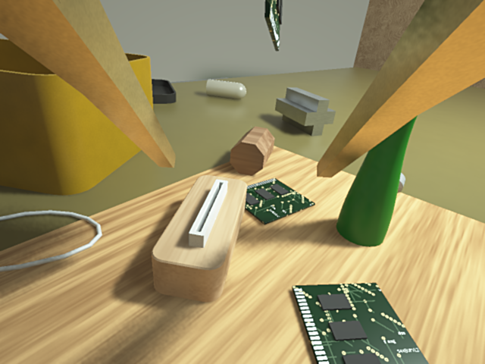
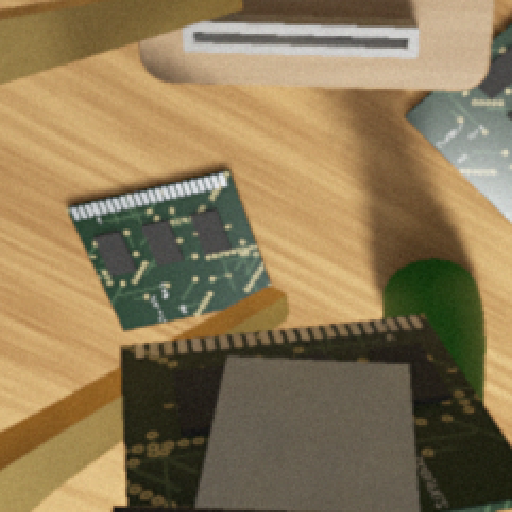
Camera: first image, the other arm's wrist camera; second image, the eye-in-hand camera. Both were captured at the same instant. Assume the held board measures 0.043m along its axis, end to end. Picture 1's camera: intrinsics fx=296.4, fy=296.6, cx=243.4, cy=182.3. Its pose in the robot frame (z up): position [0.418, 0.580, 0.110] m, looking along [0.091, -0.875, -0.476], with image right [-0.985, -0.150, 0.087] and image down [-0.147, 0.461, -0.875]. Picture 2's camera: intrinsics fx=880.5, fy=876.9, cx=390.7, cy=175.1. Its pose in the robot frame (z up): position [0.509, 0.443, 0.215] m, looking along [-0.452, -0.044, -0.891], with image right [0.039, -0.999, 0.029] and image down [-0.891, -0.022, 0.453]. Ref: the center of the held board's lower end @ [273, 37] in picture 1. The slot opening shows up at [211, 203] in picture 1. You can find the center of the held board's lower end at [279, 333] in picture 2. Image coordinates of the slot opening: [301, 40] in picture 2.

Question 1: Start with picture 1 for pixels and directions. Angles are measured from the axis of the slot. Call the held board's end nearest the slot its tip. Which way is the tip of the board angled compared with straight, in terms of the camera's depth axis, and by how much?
Toward the camera, 16°
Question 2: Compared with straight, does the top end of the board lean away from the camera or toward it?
away
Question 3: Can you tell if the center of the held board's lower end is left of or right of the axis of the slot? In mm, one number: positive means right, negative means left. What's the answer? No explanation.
+21
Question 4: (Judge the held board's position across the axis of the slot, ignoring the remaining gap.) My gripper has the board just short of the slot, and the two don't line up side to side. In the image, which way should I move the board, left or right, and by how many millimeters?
Left, 21 mm
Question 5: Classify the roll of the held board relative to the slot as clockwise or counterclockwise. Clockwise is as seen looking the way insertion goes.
Clockwise
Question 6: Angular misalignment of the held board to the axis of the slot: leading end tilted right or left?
Right
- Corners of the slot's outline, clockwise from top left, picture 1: [219, 181], [223, 182], [200, 231], [195, 230]
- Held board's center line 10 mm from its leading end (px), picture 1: [274, 9]
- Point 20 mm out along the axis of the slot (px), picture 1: [212, 168]
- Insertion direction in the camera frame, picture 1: [-0.09, 0.88, 0.48]
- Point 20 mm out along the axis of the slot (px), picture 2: [295, 71]
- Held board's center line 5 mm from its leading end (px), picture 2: [285, 350]
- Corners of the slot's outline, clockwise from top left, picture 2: [193, 32], [408, 38], [407, 48], [193, 42]
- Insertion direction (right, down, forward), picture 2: [-0.03, -0.45, 0.89]
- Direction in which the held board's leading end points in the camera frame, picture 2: [-0.30, -0.35, 0.89]
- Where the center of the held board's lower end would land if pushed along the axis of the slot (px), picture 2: [307, 127]
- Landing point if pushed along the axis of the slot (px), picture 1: [252, 208]
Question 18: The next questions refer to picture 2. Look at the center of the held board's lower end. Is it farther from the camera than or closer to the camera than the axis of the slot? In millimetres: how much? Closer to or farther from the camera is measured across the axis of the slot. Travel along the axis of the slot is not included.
Farther, 21 mm
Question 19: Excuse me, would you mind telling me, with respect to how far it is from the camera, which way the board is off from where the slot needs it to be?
Too far from the camera
